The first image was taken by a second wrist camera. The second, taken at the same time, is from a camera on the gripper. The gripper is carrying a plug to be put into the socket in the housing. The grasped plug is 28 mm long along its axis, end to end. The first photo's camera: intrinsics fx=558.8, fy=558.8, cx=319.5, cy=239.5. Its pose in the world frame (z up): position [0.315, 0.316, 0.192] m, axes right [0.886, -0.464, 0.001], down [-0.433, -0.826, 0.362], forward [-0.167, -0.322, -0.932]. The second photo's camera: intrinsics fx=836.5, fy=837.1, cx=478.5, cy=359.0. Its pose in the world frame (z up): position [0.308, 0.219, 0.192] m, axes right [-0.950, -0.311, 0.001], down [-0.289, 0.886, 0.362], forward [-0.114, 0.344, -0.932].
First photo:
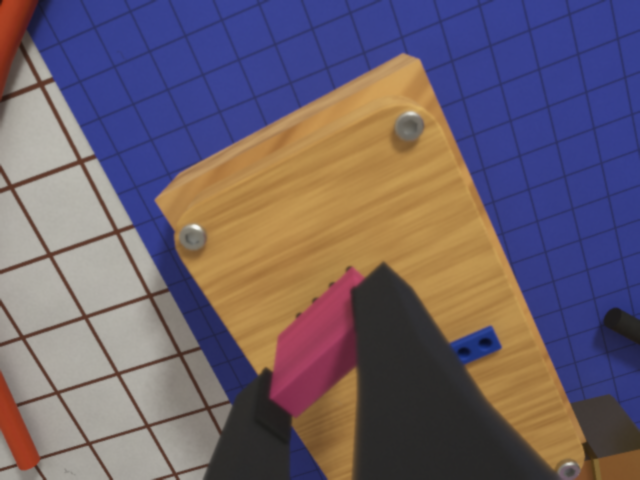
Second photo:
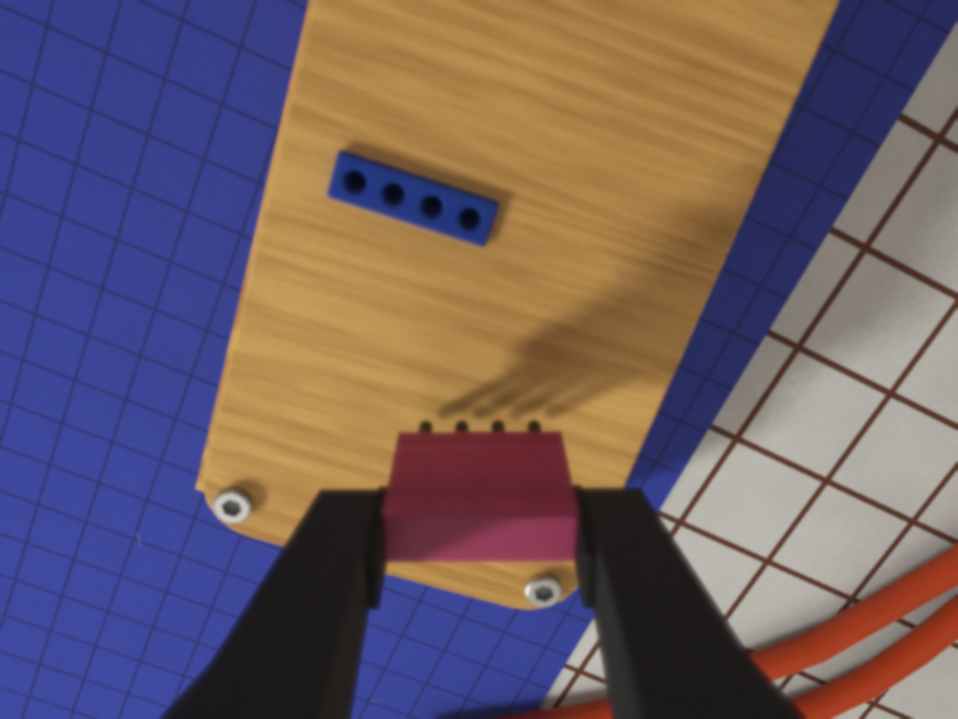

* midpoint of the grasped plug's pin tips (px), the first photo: (324, 293)
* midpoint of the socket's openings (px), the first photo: (453, 358)
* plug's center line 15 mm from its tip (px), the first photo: (325, 330)
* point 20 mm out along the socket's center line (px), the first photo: (476, 417)
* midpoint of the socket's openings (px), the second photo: (413, 200)
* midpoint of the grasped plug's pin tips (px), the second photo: (479, 426)
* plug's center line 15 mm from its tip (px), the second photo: (480, 479)
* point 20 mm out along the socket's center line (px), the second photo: (399, 236)
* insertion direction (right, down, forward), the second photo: [0.00, -0.36, 0.93]
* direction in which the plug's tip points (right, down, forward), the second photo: [0.00, -0.36, 0.93]
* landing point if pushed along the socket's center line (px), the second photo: (479, 426)
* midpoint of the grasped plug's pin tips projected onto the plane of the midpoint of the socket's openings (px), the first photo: (324, 293)
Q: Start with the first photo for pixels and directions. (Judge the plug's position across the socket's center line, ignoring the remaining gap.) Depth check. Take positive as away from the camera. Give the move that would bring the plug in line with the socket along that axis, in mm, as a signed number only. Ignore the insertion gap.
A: +23
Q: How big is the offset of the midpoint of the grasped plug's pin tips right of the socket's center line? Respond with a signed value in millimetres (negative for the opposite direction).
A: -24
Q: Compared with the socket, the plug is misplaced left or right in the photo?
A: Left
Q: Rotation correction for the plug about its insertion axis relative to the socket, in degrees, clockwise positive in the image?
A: +18
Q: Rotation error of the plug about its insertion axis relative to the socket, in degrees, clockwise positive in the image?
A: -18
